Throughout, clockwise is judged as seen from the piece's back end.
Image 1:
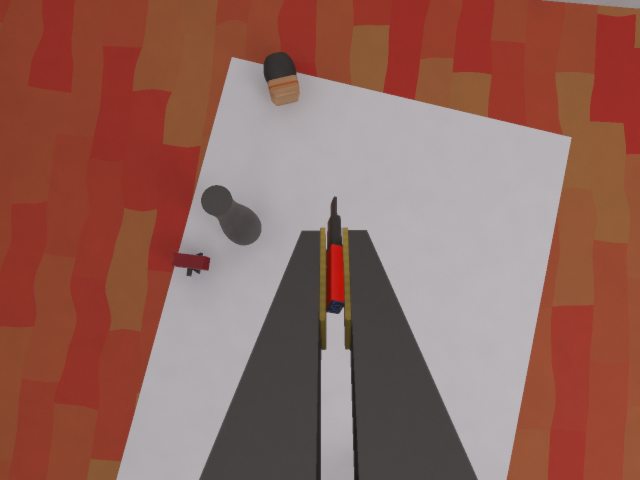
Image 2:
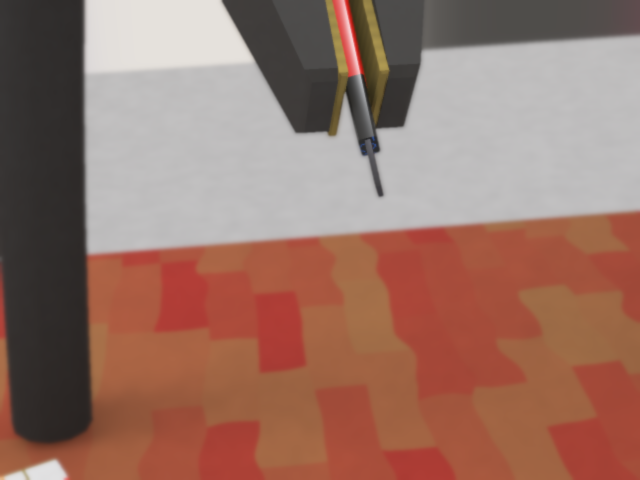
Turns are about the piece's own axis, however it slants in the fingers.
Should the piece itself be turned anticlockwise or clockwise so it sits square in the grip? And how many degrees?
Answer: 17.9° anticlockwise
